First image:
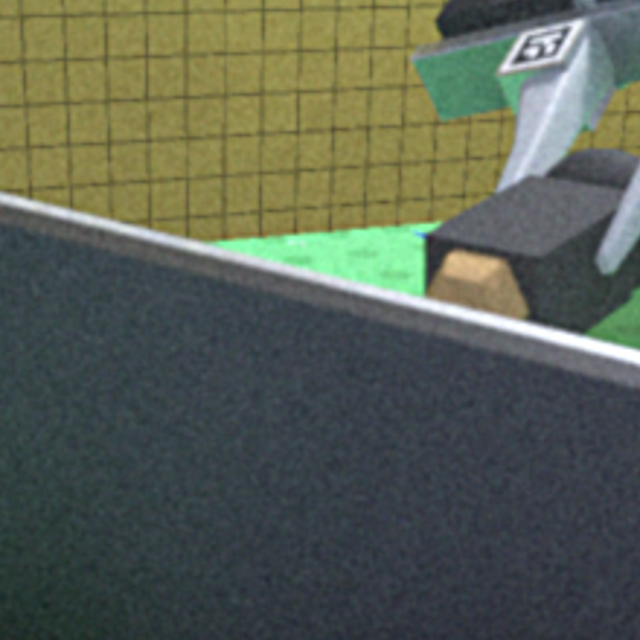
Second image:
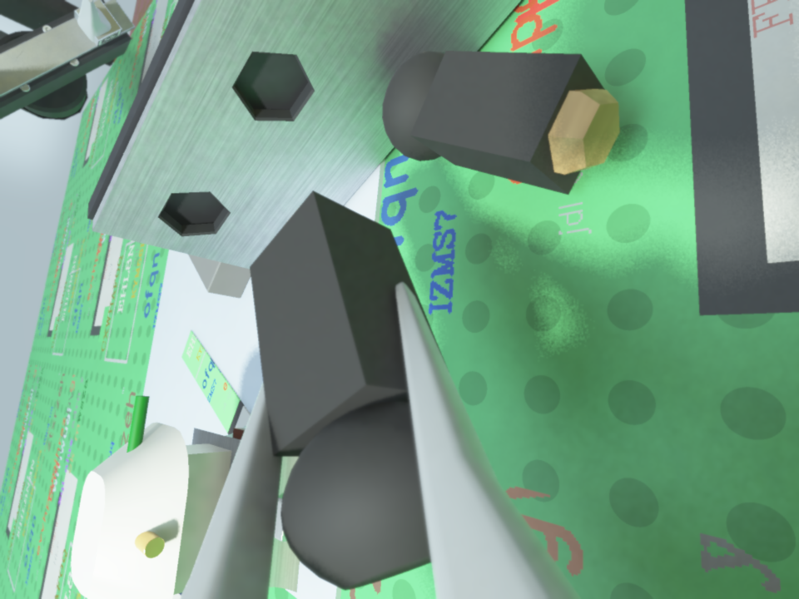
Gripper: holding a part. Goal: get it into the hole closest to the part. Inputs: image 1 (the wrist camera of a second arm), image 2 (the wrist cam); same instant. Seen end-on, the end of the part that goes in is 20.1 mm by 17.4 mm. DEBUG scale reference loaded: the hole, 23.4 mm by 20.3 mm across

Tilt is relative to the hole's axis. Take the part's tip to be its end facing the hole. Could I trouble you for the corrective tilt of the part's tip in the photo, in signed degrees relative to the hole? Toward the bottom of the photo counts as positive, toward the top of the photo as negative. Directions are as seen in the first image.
-3°
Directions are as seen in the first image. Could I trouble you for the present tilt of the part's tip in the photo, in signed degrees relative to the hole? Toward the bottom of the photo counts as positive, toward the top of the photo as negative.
+3°
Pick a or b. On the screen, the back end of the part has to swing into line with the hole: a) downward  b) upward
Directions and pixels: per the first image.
a
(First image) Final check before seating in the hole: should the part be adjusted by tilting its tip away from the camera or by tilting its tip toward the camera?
It should be adjusted by tilting its tip 2° toward the camera.
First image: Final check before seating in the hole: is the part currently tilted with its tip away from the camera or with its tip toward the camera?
It is tilted with its tip 2° away from the camera.
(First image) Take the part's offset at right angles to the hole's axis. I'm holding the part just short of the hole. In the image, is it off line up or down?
up
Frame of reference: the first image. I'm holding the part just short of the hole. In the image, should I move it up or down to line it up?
down
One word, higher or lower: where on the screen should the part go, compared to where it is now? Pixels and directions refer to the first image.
lower
